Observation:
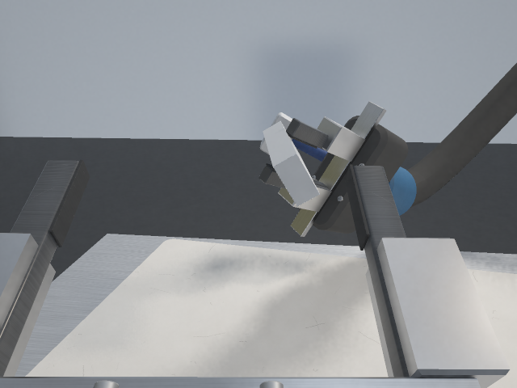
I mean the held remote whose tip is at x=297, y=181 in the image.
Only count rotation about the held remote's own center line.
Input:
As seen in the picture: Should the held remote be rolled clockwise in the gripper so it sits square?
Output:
No
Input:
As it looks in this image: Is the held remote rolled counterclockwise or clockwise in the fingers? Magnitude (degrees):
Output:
30° clockwise
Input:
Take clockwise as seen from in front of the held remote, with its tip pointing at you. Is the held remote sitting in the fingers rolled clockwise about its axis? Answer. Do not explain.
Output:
Yes
